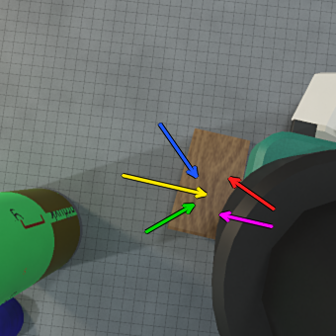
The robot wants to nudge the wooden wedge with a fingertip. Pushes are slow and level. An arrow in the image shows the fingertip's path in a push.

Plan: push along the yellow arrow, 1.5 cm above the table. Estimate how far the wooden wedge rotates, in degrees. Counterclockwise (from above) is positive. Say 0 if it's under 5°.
0

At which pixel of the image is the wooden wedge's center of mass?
[208, 194]

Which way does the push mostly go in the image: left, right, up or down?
right

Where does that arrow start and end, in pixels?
From [123, 175] to [205, 194]
